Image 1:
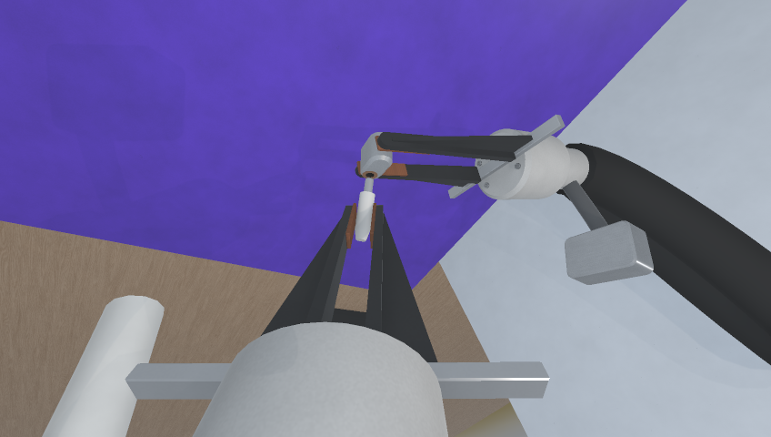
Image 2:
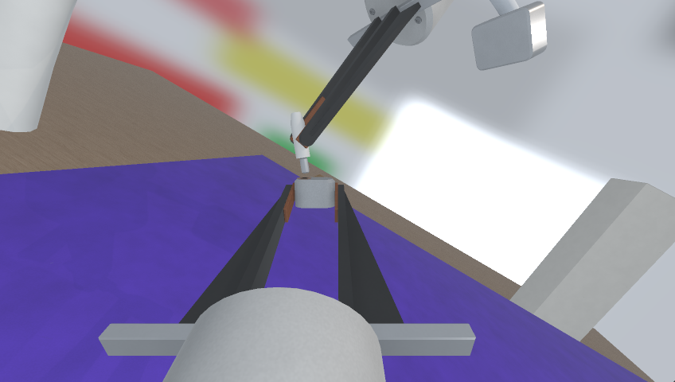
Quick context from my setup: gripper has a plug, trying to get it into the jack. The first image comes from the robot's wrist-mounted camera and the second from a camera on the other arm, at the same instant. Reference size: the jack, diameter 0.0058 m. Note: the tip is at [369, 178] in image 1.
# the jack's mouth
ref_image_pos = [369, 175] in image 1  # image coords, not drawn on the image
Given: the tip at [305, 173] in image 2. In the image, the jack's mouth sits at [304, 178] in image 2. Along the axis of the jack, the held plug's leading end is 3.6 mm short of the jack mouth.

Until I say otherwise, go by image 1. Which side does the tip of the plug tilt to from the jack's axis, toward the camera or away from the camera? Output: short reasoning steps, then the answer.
If it were straight, the plug would be seen about 59° from end-on
It's seen about 66° from end-on
Its tail end leans 66 - 59 = 7° away from the camera, so its tip points toward the camera
So: Toward
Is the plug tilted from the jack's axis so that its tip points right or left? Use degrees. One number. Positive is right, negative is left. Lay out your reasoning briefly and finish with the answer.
Tip at [369, 178]
30 mm back along its center line: [363, 222]
If it were straight, that would be at [368, 220]
The difference has a component of 5.5 px left
At about 1.6 px/mm, that's 5.5 / 1.6 = 3.4 mm
Its tail end leans asin(3.4 / 30) = 7° that way, so its tip points right
So: +7
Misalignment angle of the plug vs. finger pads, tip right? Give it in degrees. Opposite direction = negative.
+7
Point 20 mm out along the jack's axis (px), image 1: [369, 202]
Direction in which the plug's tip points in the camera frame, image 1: [0.12, -0.95, 0.29]
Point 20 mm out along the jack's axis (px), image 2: [303, 149]
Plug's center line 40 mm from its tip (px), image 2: [296, 115]
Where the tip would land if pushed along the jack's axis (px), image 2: [306, 178]
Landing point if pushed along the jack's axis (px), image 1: [369, 174]
